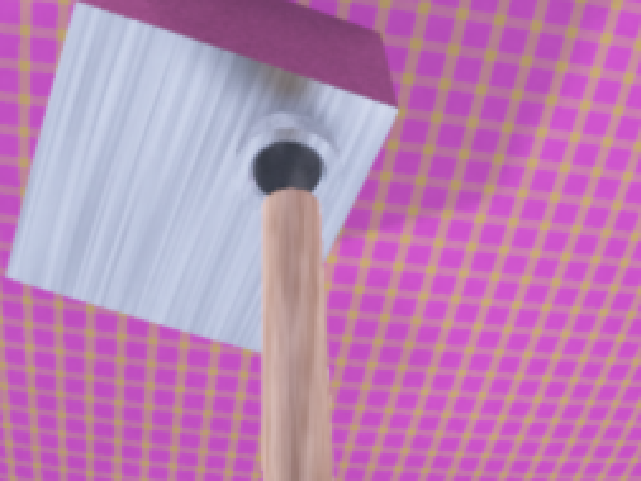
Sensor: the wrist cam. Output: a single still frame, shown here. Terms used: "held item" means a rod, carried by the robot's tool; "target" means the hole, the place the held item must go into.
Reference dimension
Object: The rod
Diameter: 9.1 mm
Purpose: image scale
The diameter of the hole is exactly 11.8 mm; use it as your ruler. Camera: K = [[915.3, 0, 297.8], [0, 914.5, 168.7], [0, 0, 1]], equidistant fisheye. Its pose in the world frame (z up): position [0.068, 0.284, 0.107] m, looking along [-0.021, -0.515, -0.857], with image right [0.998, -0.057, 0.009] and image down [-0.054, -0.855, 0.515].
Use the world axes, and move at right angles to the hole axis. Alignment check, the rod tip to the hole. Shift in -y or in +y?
-y
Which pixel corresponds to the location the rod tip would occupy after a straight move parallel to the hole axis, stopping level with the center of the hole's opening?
[291, 157]
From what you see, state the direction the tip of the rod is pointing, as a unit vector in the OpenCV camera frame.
[-0.02, -0.76, 0.65]
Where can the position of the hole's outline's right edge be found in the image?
[322, 174]
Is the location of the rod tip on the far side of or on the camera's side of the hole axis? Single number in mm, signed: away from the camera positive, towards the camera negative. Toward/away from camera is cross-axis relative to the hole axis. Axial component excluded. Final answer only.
-3.4
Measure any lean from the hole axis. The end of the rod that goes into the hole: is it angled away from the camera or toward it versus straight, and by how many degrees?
Toward the camera, 19°
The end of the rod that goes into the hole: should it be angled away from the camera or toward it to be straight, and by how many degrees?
Away from the camera, 19°
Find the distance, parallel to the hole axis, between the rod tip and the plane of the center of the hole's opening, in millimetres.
15.3 mm
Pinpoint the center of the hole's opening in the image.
[287, 174]
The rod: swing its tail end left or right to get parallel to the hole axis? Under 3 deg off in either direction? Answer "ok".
ok
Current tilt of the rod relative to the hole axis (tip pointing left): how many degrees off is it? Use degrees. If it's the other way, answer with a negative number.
1
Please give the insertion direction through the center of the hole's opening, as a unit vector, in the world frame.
[0.00, 0.00, -1.00]
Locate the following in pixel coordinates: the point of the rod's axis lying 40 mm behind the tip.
[297, 449]
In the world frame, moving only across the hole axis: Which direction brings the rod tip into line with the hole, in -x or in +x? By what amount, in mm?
-x, 0.8 mm
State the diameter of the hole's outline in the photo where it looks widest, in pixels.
69 px
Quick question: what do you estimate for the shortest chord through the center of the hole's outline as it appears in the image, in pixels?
59 px
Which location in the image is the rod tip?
[291, 207]
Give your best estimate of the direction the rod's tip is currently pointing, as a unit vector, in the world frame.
[0.00, 0.32, -0.95]
